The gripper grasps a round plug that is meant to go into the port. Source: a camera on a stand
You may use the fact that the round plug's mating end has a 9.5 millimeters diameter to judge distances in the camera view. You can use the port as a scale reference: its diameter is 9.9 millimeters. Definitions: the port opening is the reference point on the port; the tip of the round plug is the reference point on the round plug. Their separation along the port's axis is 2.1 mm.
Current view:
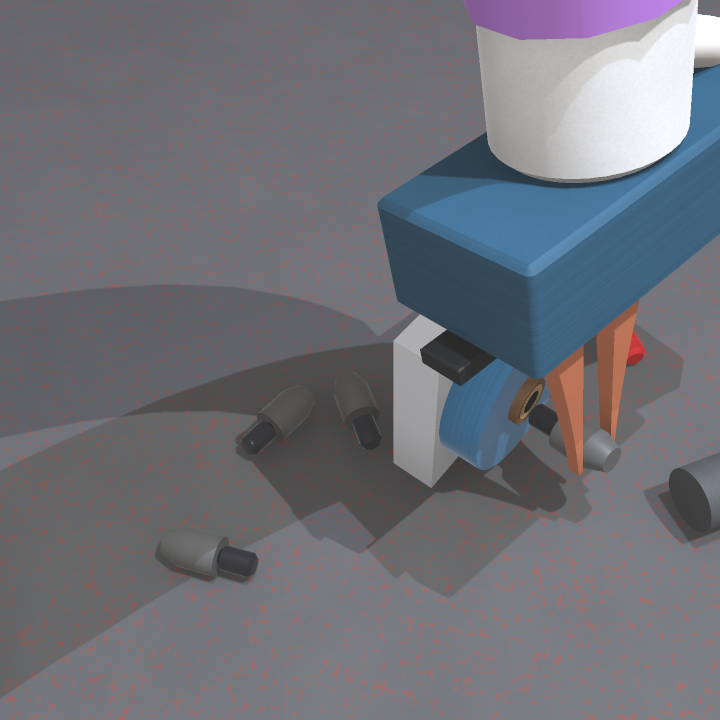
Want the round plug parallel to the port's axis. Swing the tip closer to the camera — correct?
yes
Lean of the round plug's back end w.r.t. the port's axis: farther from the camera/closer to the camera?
closer
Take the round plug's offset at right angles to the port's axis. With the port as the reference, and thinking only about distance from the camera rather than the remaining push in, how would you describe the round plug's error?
Further from the camera than the target
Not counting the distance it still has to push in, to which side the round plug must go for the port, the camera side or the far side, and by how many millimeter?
To the camera side, 4.5 mm.
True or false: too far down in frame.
True
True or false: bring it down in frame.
False
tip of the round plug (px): x=534, y=413
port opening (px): x=531, y=401
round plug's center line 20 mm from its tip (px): x=575, y=438
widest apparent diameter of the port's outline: 26 px
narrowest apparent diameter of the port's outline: 6 px
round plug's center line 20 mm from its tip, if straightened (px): x=580, y=440
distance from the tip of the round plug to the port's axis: 5.5 mm
